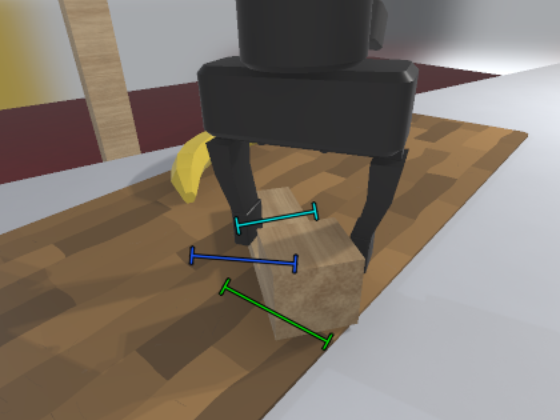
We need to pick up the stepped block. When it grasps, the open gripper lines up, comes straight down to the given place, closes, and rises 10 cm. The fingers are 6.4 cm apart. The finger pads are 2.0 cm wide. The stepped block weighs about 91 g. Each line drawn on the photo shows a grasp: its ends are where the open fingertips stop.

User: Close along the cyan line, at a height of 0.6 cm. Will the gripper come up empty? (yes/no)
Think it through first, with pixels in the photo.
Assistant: Open fingertips: (237, 225) and (315, 211)
Way in: clear.
The fingers overlap it by 0.8 cm from their tips.
Width at the pads: 4.8 cm
Once gripped, the pads press on it about 5° from head-on.
Weight: about 91 g
Center of mass: (291, 251), 5.7 cm horizontally from the middle of where it's gripped
The pads can hold that.
Answer: no
